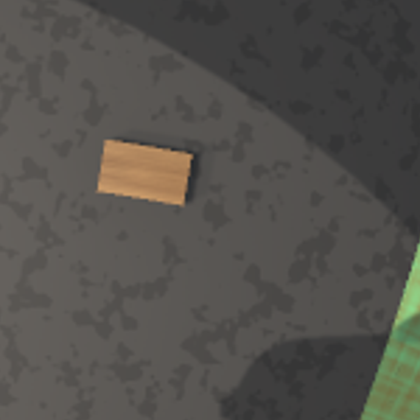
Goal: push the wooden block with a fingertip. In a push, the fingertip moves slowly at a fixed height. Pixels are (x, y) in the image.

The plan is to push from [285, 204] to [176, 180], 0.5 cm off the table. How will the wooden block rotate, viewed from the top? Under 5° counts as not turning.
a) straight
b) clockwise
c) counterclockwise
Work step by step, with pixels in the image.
In the image, it goes mostly left.
The center of mass is at [143, 172].
The push's line passes through the center of mass.
Pushing left, through the center of mass, slides it with almost no turn.
Answer: a
